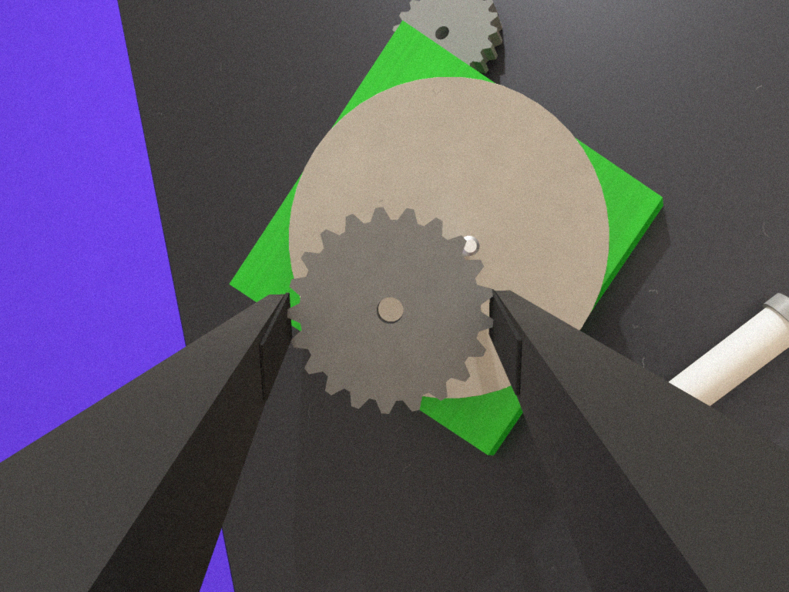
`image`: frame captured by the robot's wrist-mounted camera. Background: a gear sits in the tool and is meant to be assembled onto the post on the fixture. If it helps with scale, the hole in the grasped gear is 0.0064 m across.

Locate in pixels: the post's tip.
(470, 245)

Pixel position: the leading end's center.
(391, 308)

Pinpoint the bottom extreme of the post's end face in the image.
(470, 252)

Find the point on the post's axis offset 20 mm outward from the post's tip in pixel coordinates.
(478, 243)

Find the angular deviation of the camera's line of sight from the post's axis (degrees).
7

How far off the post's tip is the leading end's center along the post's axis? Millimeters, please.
Hard to tell when looking along the axis: roughly 29 to 50 mm. A look from the side would help.

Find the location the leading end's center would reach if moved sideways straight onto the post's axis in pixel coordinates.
(484, 242)

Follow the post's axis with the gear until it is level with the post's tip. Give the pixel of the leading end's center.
(390, 302)

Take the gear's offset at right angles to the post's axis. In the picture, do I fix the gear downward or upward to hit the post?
Fix it upward in the picture.

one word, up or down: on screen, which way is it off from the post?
down
